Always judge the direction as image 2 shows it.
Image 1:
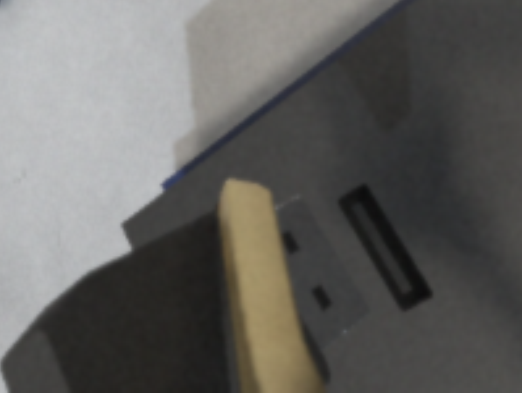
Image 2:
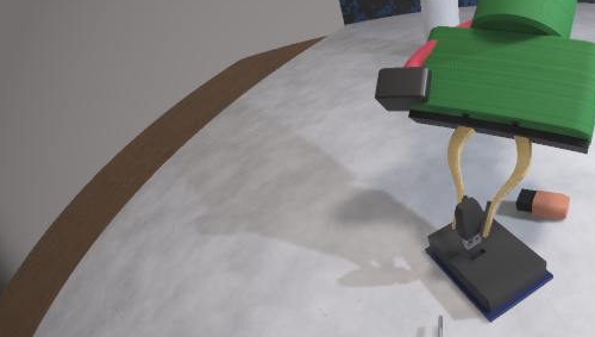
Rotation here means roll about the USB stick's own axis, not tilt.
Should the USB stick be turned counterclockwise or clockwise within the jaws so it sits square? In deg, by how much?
31° counterclockwise
